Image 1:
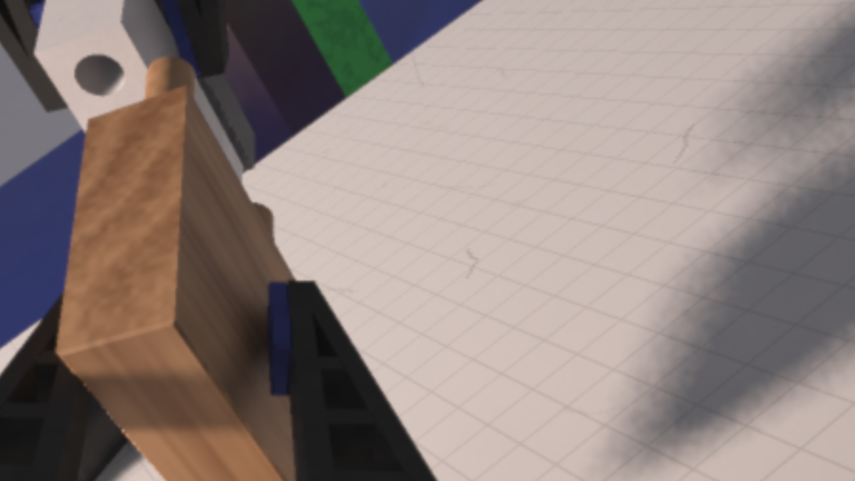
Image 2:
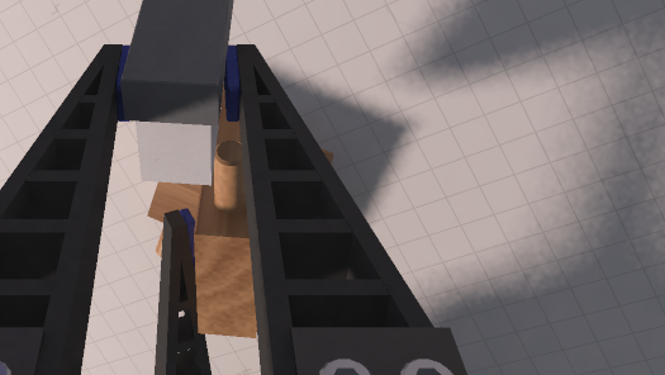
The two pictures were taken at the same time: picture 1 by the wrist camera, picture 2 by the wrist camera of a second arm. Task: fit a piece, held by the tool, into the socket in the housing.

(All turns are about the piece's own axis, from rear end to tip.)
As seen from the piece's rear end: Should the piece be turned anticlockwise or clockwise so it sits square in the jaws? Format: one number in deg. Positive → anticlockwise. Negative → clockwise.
-24.5

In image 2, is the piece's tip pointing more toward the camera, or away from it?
toward
